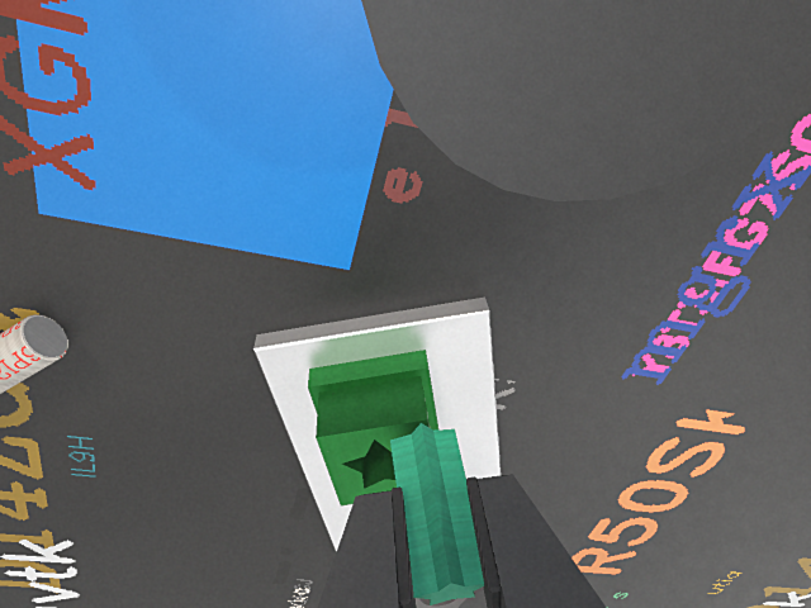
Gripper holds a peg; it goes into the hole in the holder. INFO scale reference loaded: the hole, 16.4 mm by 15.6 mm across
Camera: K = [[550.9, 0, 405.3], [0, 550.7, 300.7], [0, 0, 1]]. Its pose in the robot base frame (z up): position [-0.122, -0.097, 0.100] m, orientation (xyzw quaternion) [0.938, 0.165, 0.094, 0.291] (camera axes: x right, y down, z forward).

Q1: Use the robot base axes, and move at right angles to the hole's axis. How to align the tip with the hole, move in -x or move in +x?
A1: -x
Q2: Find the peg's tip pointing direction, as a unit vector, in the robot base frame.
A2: [-0.15, 0.19, -0.97]
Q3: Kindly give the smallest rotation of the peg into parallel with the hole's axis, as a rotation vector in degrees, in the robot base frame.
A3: [-11, -9, 0]
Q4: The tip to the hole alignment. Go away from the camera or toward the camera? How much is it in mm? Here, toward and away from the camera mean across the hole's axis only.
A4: away, 9 mm
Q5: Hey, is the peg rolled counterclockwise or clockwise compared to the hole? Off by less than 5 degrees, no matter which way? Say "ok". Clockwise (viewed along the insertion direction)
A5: ok
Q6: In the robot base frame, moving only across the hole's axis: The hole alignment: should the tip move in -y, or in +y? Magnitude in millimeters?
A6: -y, 12 mm
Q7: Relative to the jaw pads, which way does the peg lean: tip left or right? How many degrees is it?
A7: left, 3 degrees
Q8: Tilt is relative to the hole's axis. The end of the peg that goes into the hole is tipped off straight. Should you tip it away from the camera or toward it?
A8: away
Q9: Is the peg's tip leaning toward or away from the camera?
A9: It's leaning toward the camera.
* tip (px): (423, 439)
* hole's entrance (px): (381, 465)
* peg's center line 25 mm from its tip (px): (447, 571)
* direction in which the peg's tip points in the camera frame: [-0.15, -0.74, 0.65]
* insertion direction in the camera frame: [-0.08, -0.58, 0.81]
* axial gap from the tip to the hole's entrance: 2 mm
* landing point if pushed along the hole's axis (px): (422, 433)
